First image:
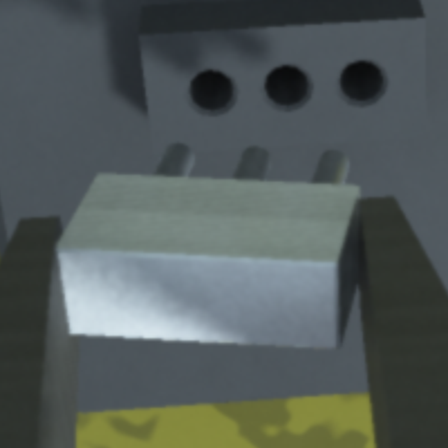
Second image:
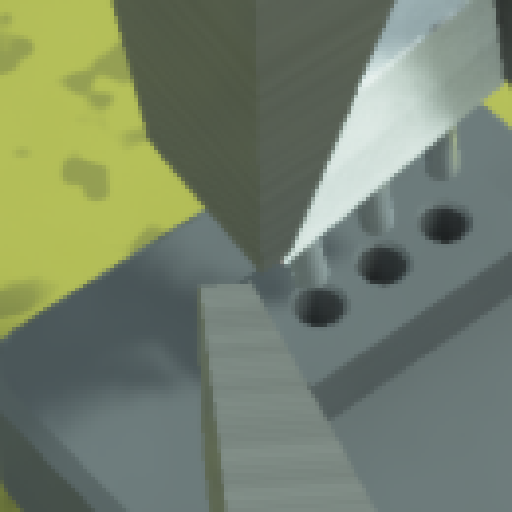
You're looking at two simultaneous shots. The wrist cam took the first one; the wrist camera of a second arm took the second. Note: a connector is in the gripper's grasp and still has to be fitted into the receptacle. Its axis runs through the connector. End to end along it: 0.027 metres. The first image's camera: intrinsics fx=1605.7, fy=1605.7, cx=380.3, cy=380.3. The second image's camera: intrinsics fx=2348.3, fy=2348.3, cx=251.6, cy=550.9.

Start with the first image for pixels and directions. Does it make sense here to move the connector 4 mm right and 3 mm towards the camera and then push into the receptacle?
No. Swing the connector's back end 13° right, pivoting on its leading end. Then make that move, and guide it straight in.
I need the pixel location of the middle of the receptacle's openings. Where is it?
[286, 87]
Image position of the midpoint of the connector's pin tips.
[256, 160]
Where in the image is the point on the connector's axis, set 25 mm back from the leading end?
[202, 291]
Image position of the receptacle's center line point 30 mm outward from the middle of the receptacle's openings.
[300, 229]
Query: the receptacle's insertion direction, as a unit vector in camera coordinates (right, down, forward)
[-0.09, -0.58, 0.81]
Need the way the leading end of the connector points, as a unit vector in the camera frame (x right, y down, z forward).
[0.13, -0.58, 0.81]
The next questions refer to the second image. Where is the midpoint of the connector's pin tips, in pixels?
[377, 220]
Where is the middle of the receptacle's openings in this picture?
[381, 262]
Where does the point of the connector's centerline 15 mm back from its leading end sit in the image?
[357, 126]
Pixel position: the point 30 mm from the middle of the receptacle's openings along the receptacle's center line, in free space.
[401, 36]
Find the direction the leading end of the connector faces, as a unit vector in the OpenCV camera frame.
[0.16, 0.41, 0.90]
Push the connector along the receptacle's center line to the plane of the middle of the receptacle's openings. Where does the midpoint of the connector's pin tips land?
[370, 297]
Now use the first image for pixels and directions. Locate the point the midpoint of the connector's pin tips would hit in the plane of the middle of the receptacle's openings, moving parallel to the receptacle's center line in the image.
[253, 111]
